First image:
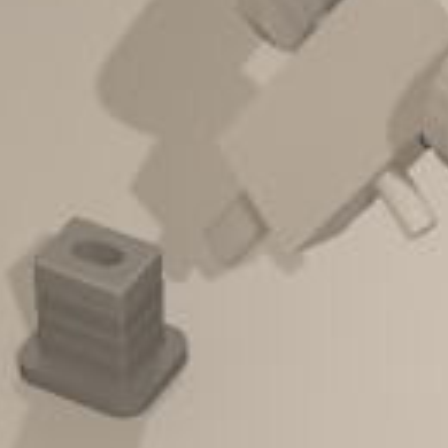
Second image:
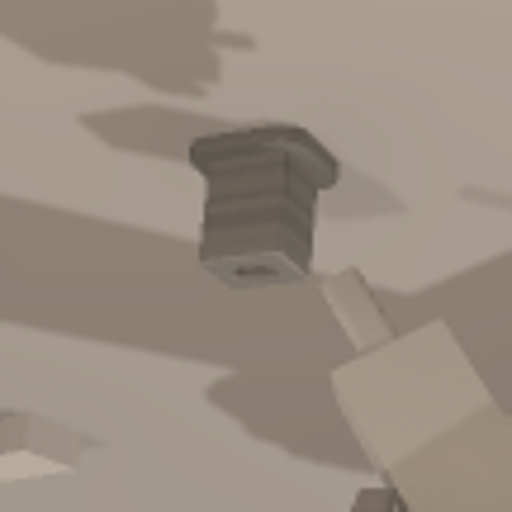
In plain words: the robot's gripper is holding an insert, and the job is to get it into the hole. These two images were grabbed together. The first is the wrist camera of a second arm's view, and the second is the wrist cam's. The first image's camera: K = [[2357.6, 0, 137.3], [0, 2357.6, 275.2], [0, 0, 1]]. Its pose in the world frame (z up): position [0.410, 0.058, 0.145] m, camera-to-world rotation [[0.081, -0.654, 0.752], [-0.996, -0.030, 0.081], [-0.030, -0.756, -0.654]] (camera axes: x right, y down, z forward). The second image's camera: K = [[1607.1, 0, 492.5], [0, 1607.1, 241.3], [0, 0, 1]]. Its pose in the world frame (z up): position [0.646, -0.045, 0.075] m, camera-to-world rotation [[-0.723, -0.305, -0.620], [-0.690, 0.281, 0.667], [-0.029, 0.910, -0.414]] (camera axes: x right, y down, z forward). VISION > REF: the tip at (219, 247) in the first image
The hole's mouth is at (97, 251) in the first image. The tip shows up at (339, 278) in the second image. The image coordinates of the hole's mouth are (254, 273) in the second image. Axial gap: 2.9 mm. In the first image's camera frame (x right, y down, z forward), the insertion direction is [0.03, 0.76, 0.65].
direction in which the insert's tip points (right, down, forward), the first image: [-0.42, 0.45, 0.78]
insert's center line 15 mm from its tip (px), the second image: (412, 399)
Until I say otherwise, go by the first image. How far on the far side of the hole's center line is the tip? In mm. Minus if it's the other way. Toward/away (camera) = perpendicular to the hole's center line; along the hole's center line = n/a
-3.4
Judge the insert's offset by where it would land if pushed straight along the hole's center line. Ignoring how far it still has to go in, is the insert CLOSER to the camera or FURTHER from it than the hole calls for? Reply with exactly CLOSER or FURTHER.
CLOSER
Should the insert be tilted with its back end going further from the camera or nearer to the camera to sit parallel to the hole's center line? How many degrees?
20 deg further
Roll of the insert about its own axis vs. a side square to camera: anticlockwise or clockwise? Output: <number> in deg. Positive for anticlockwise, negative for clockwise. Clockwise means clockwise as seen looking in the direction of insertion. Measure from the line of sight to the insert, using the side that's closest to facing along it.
-17
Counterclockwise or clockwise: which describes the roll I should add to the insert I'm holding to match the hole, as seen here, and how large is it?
Counterclockwise, 20°.
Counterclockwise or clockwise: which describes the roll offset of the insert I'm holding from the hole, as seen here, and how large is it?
Clockwise, 20°.
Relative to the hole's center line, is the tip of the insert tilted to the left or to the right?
left
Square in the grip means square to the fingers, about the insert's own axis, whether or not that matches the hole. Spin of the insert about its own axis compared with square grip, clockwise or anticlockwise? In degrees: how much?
3 deg anticlockwise
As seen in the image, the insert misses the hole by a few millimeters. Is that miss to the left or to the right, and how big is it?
To the right, 10.4 mm
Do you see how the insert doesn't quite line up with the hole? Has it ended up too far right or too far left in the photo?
It's ended up too far right.
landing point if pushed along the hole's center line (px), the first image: (220, 273)
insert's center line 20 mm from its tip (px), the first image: (335, 128)
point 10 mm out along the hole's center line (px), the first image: (92, 160)
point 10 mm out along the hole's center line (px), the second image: (244, 368)
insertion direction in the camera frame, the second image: [0.03, -0.91, 0.41]
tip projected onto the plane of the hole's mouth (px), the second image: (341, 250)
